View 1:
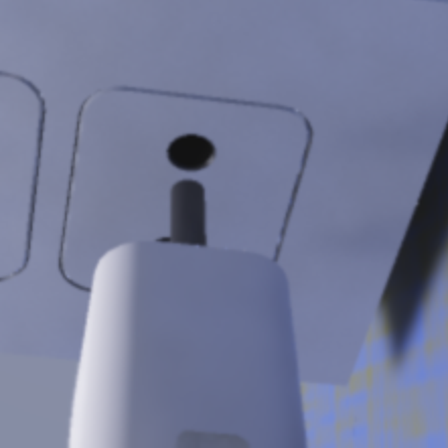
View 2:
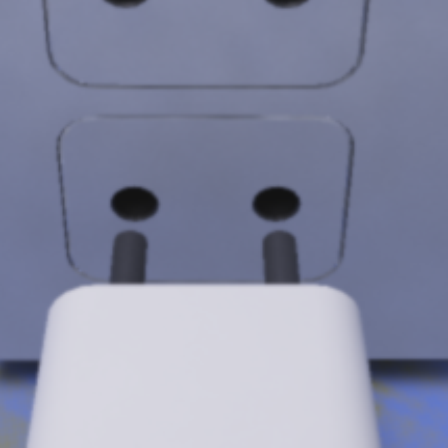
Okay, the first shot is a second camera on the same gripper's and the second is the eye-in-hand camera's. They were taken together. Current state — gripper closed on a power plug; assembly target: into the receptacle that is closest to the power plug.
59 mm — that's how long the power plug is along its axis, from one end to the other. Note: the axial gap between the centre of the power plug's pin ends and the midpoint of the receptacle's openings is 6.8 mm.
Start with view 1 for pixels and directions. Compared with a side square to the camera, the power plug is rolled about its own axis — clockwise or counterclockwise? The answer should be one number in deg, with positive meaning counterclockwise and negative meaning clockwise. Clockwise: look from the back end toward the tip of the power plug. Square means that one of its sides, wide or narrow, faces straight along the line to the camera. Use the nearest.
-9
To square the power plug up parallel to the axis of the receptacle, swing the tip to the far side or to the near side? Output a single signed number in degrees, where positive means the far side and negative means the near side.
0
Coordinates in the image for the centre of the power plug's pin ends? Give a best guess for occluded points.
(176, 241)
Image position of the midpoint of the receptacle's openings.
(180, 204)
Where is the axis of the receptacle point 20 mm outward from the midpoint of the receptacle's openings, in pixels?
(180, 325)
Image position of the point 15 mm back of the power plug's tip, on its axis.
(176, 337)
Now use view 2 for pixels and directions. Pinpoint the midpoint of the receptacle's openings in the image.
(205, 204)
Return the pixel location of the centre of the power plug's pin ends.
(204, 239)
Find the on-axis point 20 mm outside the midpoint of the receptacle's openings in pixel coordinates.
(205, 327)
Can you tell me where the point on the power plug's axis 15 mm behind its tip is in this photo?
(204, 336)
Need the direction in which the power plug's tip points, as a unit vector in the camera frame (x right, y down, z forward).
[-0.01, -0.51, 0.86]
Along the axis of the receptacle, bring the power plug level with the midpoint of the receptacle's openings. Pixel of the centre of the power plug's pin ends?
(205, 201)
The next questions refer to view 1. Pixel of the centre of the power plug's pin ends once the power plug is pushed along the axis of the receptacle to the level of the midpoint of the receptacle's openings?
(176, 204)
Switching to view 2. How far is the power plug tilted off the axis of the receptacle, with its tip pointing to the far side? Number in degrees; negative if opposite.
0
